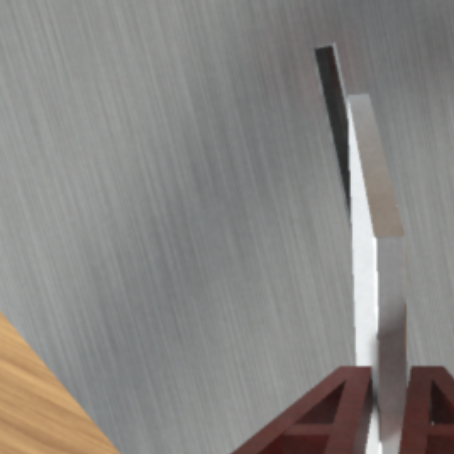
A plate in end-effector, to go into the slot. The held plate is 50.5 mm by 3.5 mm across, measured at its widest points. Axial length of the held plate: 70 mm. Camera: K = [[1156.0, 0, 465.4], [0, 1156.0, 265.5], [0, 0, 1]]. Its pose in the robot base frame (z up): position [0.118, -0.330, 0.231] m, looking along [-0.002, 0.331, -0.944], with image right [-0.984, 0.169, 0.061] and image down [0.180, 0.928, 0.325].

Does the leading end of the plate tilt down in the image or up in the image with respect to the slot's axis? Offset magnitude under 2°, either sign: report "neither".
Up
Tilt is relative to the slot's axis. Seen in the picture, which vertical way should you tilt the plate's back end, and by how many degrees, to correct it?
Up, 2°
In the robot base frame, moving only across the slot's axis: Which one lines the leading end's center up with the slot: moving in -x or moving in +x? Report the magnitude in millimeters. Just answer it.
+x, 3 mm
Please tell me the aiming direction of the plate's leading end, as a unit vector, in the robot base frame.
[0.07, -0.06, -1.00]
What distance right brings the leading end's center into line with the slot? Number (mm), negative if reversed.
-4
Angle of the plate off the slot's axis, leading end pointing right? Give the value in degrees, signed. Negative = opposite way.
-4
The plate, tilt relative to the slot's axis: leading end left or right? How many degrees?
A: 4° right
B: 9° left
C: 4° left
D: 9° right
C
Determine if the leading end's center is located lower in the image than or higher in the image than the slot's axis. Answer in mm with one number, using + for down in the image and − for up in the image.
2
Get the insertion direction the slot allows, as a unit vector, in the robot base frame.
[0.00, 0.00, -1.00]
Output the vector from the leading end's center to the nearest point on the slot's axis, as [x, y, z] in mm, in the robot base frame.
[3.5, -2.3, 0.0]
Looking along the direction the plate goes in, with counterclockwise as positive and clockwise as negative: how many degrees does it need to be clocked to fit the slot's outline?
10°
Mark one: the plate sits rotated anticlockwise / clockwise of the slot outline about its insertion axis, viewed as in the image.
clockwise
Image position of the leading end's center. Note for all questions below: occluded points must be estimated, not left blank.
(362, 235)
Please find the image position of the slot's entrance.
(348, 167)
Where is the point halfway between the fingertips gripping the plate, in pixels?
(392, 385)
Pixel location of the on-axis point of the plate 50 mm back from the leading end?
(381, 360)
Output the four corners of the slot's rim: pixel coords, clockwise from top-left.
(313, 49), (332, 45), (381, 278), (363, 281)
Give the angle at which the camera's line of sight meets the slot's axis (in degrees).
14°
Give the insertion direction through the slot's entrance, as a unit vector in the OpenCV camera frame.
[-0.06, -0.33, 0.94]
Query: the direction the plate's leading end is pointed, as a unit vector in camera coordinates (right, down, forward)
[-0.14, -0.36, 0.92]
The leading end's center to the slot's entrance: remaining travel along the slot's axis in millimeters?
Unclear when looking along the axis: probably 29 to 54 mm. A look from the side would settle it.
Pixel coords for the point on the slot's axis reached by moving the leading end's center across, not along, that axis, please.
(340, 226)
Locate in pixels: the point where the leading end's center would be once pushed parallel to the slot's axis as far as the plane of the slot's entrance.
(367, 175)
